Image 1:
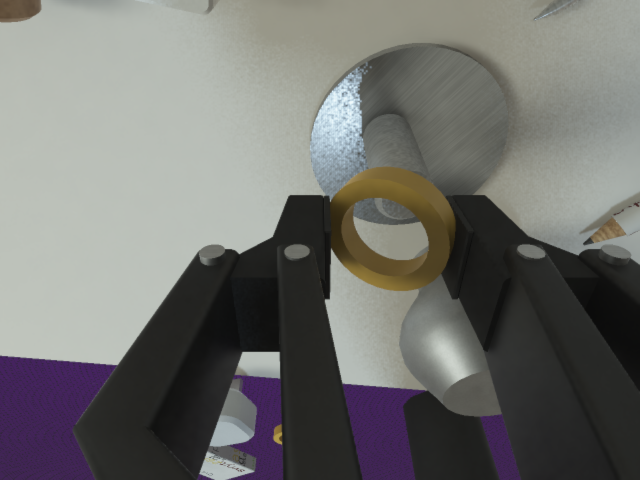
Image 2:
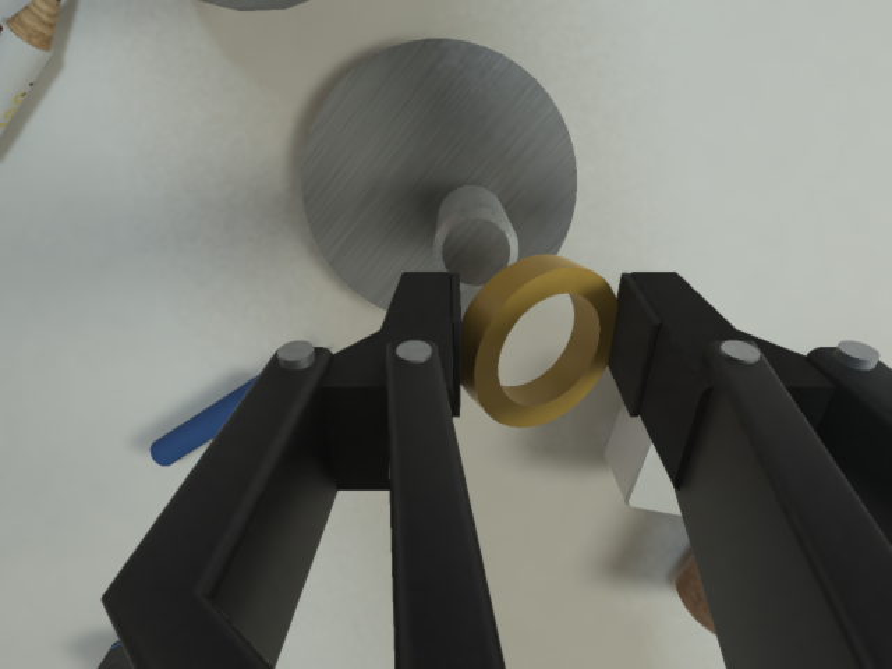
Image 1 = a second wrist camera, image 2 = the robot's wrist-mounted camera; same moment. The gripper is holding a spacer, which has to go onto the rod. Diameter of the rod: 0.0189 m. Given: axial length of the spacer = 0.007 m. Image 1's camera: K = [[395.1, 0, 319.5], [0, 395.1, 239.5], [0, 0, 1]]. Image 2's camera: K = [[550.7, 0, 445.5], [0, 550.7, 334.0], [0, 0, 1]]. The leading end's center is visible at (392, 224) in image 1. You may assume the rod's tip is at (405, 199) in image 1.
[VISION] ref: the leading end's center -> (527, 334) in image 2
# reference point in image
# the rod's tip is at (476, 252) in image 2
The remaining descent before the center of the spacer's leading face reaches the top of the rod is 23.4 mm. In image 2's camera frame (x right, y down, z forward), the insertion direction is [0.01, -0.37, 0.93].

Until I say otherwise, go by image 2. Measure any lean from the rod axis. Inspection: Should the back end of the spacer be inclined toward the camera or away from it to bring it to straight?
The back end should be inclined 14° toward the camera.

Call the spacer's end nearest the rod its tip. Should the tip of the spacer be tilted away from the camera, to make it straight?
Yes

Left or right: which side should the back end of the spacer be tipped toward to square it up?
Left

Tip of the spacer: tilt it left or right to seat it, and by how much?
Right by 26°

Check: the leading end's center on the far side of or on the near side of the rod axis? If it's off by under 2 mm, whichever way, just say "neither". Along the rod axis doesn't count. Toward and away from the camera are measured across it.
far side

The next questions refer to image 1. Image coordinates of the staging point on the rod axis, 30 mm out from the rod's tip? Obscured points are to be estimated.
(426, 269)

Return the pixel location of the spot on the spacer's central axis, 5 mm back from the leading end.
(386, 234)

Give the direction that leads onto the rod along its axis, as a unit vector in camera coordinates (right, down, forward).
[-0.01, -0.67, 0.74]

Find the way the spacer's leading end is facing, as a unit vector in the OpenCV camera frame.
[0.46, -0.52, 0.72]

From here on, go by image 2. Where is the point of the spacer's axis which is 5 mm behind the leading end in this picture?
(543, 346)

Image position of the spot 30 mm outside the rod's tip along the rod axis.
(482, 295)

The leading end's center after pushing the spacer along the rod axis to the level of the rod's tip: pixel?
(514, 295)

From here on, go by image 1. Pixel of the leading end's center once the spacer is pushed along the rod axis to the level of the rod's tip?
(380, 173)

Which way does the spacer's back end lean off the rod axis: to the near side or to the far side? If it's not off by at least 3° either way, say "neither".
near side
